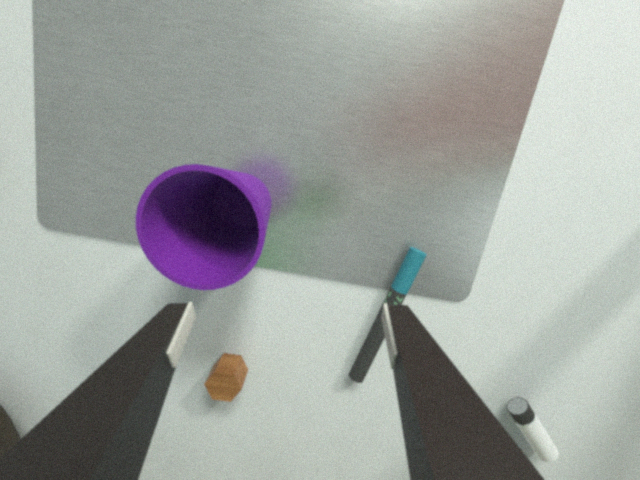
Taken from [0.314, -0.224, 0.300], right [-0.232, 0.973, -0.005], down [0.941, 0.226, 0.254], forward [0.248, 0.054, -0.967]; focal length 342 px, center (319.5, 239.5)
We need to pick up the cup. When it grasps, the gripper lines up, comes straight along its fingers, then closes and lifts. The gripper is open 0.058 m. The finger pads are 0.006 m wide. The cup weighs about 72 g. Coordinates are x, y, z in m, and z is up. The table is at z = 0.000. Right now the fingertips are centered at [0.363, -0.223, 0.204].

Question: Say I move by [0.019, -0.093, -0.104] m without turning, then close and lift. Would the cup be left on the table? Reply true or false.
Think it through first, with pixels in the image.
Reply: Open fingertips: [98, 226] and [195, 226]
Their height above the table: 0.100 m
Way in: clear.
The fingers overlap it by 0.007 m from their tips.
Width at the pads: 0.003 m
Once gripped, the pads press on it head-on.
Weight: about 72 g
Center of mass: [226, 213]
The pads can hold that.
Answer: false

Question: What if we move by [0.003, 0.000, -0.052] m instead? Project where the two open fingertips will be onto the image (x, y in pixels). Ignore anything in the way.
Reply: [234, 263] and [361, 264]

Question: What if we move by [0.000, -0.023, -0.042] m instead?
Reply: [176, 253] and [313, 254]

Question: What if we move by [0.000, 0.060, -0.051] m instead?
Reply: [363, 287] and [489, 288]

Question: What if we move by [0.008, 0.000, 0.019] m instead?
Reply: [163, 371] and [386, 372]

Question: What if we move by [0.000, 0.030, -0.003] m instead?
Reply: [289, 325] and [470, 326]

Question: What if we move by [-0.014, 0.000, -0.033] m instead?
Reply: [230, 238] and [377, 239]

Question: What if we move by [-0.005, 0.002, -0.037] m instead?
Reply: [233, 259] and [375, 260]

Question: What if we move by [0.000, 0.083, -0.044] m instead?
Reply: [413, 304] and [543, 305]
